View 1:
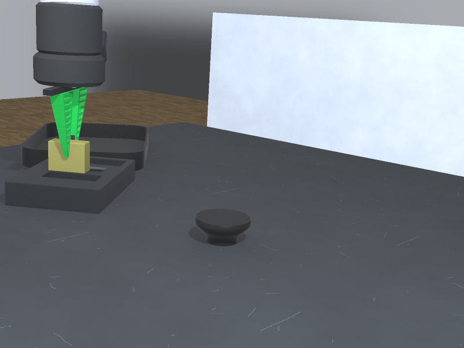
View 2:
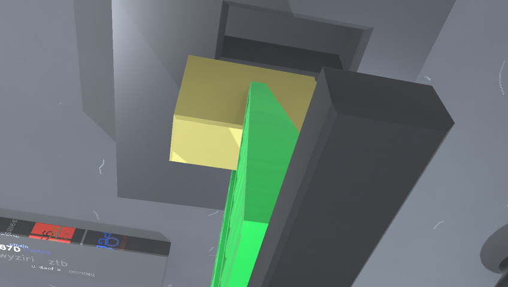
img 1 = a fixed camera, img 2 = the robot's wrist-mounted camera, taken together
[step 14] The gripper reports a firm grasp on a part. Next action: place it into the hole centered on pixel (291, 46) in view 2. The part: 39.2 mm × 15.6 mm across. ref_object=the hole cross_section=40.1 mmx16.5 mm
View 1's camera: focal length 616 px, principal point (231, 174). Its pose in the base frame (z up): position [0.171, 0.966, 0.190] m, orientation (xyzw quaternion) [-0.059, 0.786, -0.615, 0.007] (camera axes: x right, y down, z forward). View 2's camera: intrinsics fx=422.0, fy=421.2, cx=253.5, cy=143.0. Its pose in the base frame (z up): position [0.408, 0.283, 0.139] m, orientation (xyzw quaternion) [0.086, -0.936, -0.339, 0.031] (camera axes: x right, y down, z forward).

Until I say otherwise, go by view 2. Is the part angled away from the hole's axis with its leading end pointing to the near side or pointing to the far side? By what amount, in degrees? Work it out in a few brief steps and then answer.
Leading end at (247, 86)
10 mm back along its center line: (247, 103)
If it were straight, that would be at (247, 103)
The difference has a component of 0.0 px to the near side
At about 2.76 px/mm, that's 0.0 / 2.76 = 0.0 mm
Its tail end leans asin(0.0 / 10) = 0° that way
Final answer: 0 degrees
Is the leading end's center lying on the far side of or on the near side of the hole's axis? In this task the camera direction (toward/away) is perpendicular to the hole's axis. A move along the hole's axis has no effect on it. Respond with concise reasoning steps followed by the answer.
View 2: leading end at (247, 86), hole at (291, 46)
View 1: leading end at (69, 170), hole at (83, 168)
Let g be the gap along the axis, d the offset away from view 2's camera, and s the offset to the right in view 2
s ≈ -14.0 mm
In view 2 it looks 9.9 mm out along the axis: 0.46 g + 0.88 d + 0.1 s = 9.9
In view 1 it looks -2.7 mm out along the axis: 0.97 g - 0.24 d - 0.02 s = -2.7
Solving: g = 0.1 mm, d = 12.8 mm
Final answer: far side
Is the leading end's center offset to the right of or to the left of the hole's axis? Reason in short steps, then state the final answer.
Leading end at (247, 86), hole at (291, 46)
Gap along the axis ≈ 0.2 mm
Pushed straight in, it lands at (247, 85)
Its miss has a component of 45.5 px left
Scale that way ≈ 3.24 px/mm
Offset = 45.5 / 3.24 = 14.0 mm
Final answer: left
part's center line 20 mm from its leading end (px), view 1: (69, 152)
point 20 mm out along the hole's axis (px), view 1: (83, 150)
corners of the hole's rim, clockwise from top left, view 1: (63, 168), (68, 165), (104, 168), (99, 171)
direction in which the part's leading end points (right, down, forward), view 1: [-0.06, 0.97, 0.24]
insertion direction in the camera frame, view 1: [-0.06, 0.97, 0.24]
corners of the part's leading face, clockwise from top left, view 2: (191, 56), (311, 77), (299, 113), (186, 94)
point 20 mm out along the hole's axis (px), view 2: (296, 81)
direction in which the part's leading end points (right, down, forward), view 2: [0.00, -0.64, 0.77]
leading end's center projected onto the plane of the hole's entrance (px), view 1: (69, 170)
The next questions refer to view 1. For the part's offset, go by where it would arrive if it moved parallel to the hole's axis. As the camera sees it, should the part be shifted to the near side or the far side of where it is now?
the far side
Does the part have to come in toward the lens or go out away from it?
out
